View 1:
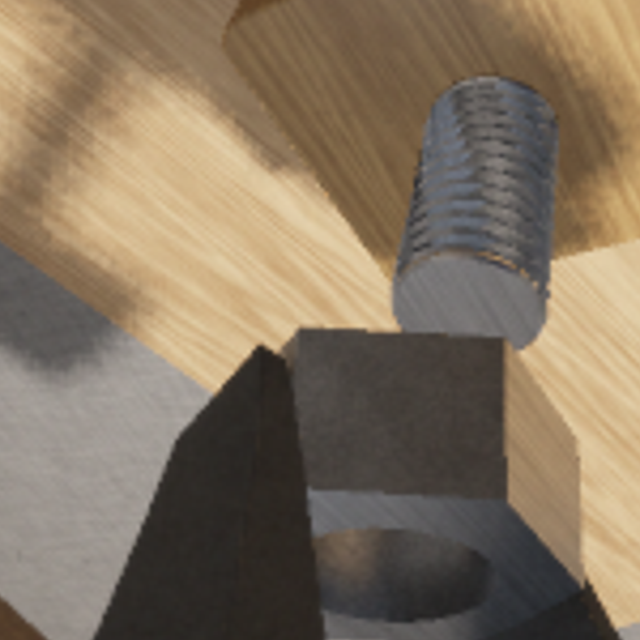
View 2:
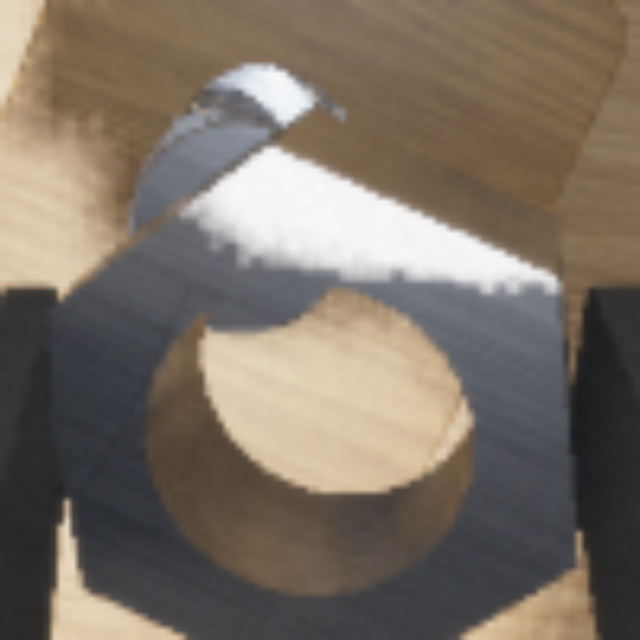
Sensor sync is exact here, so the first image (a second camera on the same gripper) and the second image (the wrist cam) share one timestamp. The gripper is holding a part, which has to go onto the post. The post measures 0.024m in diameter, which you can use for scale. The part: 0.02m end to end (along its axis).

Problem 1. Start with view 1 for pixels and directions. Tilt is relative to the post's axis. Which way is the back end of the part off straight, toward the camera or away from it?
Away from the camera, by 3°.
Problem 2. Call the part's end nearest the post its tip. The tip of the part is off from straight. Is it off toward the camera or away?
toward
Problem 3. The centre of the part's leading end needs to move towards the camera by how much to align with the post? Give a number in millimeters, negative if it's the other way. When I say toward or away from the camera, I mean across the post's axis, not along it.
-10.1
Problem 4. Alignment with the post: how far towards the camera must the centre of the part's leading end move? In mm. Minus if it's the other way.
-10.1
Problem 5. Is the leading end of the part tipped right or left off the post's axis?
Left
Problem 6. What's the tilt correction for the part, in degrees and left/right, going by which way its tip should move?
6° right
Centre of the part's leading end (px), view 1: (398, 428)
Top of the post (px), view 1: (467, 313)
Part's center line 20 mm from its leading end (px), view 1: (389, 576)
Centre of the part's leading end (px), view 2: (342, 361)
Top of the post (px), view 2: (239, 229)
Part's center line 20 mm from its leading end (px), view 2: (307, 442)
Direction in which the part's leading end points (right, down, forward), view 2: [0.18, -0.23, 0.96]
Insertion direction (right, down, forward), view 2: [0.06, -0.22, 0.97]
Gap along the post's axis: 30.4 mm
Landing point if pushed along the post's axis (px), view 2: (346, 275)
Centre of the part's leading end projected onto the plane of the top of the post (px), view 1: (430, 256)
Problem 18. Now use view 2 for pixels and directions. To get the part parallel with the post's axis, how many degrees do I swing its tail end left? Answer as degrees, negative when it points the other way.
-7
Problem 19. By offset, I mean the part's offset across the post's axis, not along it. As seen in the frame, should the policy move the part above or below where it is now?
Above
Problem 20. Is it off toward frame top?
No
